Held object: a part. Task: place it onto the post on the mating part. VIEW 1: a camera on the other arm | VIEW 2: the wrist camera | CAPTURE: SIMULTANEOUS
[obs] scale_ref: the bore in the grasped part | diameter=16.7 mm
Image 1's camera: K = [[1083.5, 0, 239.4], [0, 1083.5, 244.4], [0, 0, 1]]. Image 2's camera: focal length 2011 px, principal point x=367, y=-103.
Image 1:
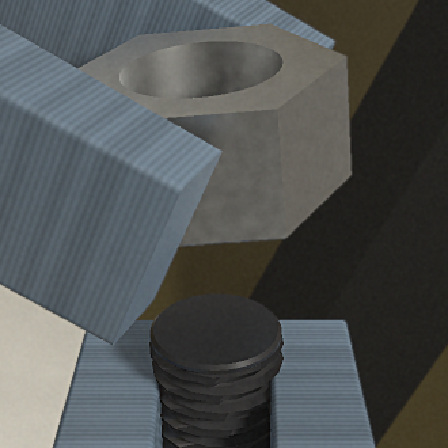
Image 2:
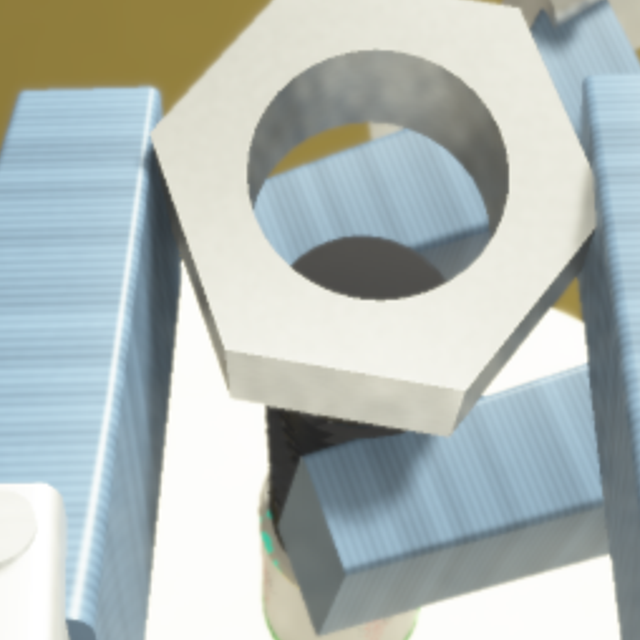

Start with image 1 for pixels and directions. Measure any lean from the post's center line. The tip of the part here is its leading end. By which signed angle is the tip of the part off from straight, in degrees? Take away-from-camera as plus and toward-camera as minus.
-2°
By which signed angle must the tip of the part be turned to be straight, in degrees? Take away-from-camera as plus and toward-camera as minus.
+2°
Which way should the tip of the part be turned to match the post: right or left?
Left
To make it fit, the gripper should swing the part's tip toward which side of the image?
Left
